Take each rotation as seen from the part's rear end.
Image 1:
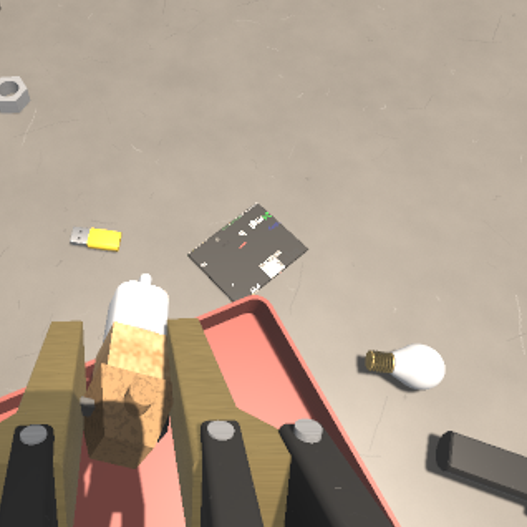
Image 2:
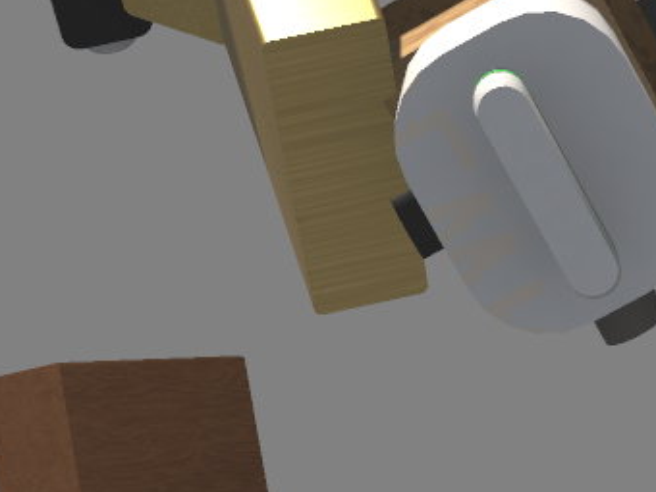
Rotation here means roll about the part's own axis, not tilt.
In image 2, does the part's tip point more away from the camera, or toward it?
Toward

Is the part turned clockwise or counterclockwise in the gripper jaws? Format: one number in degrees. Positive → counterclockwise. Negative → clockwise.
-18
